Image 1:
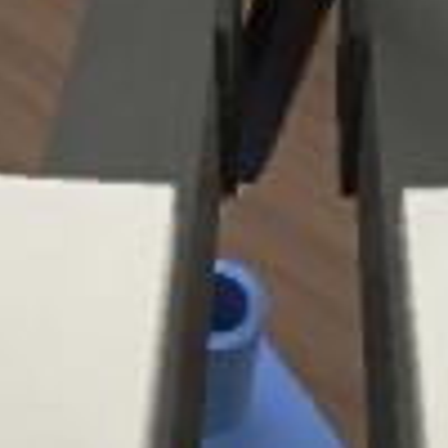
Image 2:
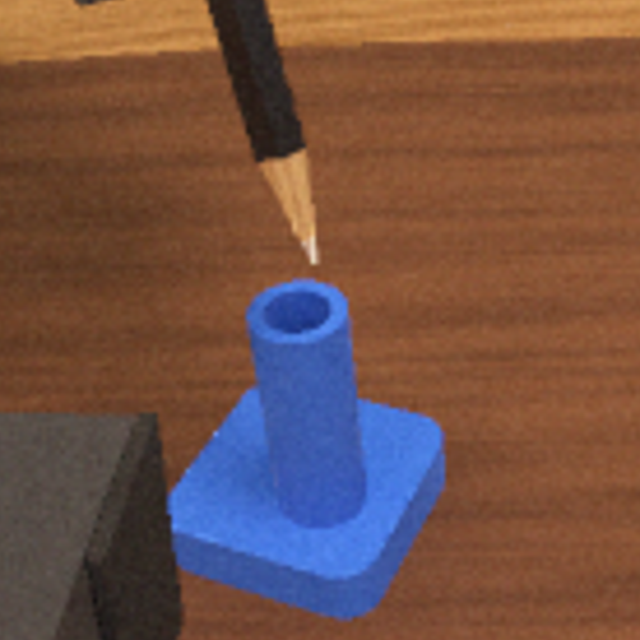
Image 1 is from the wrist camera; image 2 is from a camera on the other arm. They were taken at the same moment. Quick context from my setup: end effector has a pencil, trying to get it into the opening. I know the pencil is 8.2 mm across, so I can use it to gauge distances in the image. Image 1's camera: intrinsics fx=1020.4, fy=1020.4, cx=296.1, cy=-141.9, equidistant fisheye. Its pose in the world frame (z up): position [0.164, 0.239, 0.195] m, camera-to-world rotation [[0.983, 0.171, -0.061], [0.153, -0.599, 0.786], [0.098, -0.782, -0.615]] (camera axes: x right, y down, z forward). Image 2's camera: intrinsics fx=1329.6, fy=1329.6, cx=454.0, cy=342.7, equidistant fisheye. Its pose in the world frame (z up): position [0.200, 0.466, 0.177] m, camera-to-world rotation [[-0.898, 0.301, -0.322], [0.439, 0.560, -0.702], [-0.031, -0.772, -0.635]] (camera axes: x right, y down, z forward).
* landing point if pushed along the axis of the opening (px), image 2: (324, 339)
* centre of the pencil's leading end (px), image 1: (221, 210)
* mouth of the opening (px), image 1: (214, 303)
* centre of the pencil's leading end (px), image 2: (315, 263)

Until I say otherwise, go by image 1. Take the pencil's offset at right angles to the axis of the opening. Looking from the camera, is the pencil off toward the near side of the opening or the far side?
Far side

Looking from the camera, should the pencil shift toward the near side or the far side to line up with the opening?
Near side
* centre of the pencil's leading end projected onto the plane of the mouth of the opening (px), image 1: (217, 256)

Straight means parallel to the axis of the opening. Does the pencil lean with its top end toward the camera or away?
toward

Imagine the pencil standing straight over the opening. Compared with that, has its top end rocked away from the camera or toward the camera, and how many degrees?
Toward the camera, 10 degrees.
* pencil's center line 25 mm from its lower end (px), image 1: (246, 138)
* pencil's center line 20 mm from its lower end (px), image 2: (277, 139)

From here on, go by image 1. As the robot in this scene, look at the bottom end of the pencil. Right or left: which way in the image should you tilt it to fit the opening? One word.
right

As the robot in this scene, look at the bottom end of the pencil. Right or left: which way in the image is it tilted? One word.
left
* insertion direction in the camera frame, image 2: [0.03, 0.77, 0.63]
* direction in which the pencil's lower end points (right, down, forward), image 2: [0.20, 0.81, 0.55]
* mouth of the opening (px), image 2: (297, 311)
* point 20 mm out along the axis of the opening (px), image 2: (283, 202)
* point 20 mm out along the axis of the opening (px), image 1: (219, 238)
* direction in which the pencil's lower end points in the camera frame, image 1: [-0.19, 0.65, 0.73]
